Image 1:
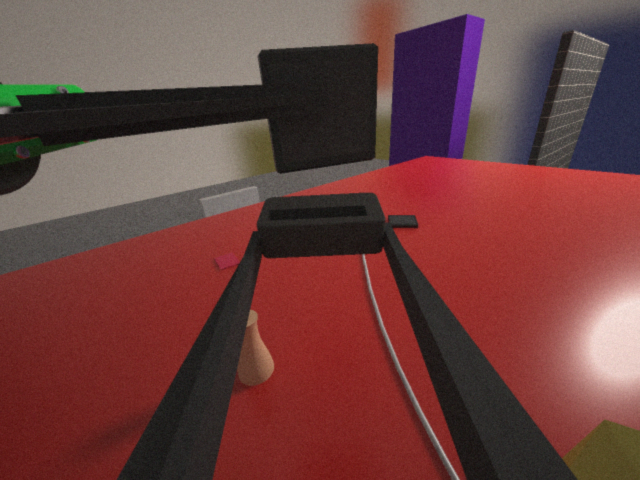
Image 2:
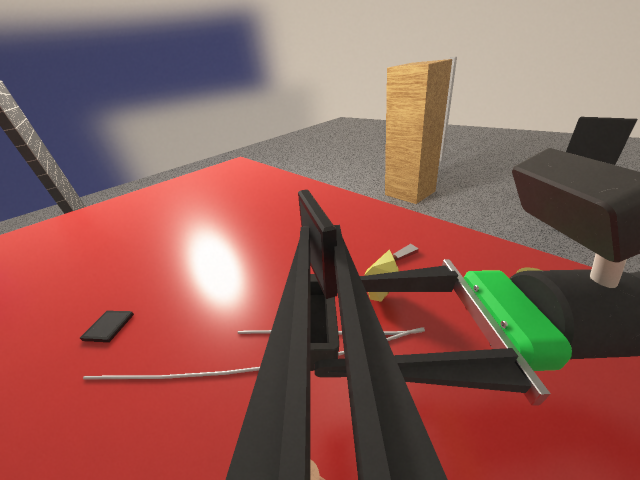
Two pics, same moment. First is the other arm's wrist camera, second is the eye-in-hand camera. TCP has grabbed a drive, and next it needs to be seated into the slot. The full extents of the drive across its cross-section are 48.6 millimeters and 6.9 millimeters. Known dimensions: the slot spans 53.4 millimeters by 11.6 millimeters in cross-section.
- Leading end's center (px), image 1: (326, 165)
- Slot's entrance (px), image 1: (316, 212)
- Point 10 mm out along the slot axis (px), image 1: (315, 195)
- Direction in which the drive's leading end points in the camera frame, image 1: [0.07, 0.86, 0.50]
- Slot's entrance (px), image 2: (318, 308)
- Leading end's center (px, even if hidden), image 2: (318, 272)
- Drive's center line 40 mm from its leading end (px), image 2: (315, 217)
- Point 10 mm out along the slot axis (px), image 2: (318, 297)
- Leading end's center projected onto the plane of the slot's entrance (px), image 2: (317, 301)
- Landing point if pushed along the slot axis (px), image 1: (328, 212)
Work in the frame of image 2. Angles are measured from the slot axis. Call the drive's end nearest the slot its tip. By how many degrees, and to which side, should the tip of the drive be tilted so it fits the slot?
5° to the left
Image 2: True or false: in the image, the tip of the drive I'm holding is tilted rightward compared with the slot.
True
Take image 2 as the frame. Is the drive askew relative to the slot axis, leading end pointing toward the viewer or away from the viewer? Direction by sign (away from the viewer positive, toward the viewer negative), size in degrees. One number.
1
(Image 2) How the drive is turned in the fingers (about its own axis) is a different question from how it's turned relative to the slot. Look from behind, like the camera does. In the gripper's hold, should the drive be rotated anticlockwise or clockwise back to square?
It should be rotated clockwise by 16 degrees.
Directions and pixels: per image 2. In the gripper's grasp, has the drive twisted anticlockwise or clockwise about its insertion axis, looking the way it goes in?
Anticlockwise
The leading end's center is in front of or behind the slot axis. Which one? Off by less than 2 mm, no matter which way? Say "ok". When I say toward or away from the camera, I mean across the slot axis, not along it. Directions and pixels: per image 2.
Behind
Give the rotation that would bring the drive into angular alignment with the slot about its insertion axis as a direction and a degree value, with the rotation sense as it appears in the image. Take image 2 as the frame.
clockwise 16 deg
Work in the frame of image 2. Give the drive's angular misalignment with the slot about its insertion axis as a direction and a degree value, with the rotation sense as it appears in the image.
anticlockwise 16 deg
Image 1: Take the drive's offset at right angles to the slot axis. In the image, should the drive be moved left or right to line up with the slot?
Left
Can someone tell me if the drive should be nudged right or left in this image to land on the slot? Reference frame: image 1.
It should be nudged left.
